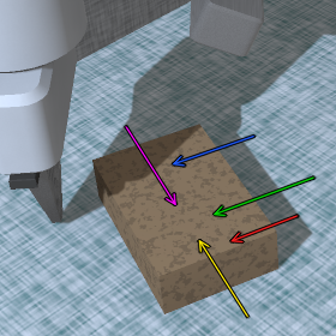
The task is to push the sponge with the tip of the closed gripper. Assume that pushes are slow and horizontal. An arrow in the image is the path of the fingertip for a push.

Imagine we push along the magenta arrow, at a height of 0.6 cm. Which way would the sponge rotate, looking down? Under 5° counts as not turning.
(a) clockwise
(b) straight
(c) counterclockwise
b
